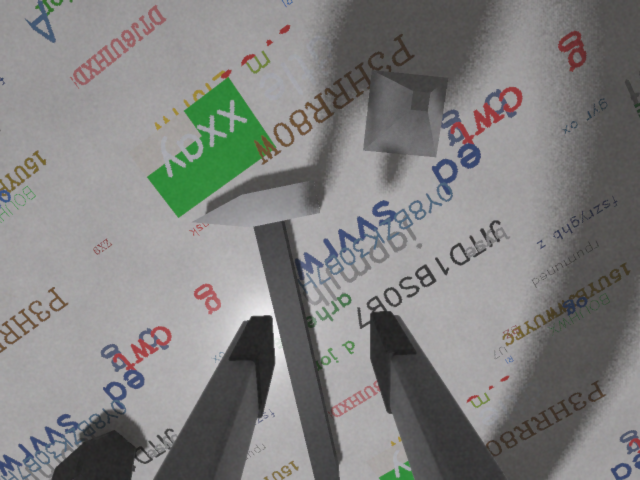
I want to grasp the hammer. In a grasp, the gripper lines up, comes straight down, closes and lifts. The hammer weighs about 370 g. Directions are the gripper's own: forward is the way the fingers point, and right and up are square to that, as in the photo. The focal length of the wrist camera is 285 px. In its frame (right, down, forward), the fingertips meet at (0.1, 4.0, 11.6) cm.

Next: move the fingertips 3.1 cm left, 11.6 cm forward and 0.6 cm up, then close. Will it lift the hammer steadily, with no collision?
Yes.

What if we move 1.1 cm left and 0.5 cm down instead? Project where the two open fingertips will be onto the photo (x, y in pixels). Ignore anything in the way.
(248, 352) and (343, 349)

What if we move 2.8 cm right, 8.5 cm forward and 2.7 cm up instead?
(331, 238) and (388, 236)

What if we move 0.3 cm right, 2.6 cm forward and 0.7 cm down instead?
(289, 325) and (367, 323)

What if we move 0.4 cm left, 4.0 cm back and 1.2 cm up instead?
(234, 375) and (383, 370)
